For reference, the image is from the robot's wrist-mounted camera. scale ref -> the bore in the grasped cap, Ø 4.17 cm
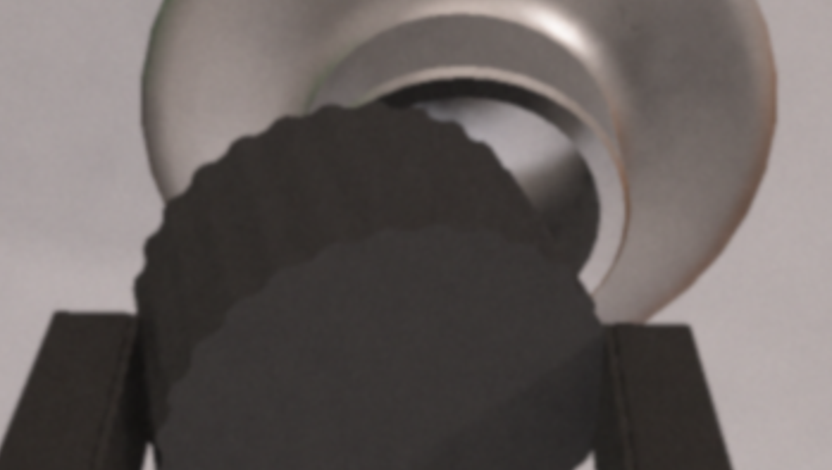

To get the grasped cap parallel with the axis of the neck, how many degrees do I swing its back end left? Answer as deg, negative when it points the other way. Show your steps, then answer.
Leading end at [339, 281]
20 mm back along its center line: [385, 402]
If it were straight, that would be at [327, 410]
The difference has a component of 57.4 px right
At about 10.14 px/mm, that's 57.4 / 10.14 = 5.7 mm
Its back end leans asin(5.7 / 20) = 17° that way, so its leading end points left
=> 17
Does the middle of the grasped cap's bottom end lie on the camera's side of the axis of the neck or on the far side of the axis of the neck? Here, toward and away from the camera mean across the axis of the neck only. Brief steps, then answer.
Leading end at [339, 281], neck at [462, 218]
Gap along the axis ≈ 13.4 mm
Pushed straight on, it lands at [345, 211]
Its miss has a component of 4.2 px towards the camera
Scale that way ≈ 6.91 px/mm
Offset = 4.2 / 6.91 = 0.6 mm
=> camera's side
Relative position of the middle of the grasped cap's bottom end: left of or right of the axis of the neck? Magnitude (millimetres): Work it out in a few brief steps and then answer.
Leading end at [339, 281], neck at [462, 218]
Gap along the axis ≈ 13.4 mm
Pushed straight on, it lands at [345, 211]
Its miss has a component of 116.5 px left
Scale that way ≈ 8.24 px/mm
Offset = 116.5 / 8.24 = 14.1 mm
=> 14.1 mm left
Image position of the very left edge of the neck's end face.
[300, 214]
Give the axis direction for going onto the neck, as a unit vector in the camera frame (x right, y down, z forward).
[0.01, -0.39, 0.92]
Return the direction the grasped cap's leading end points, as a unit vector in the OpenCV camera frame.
[-0.28, -0.37, 0.89]
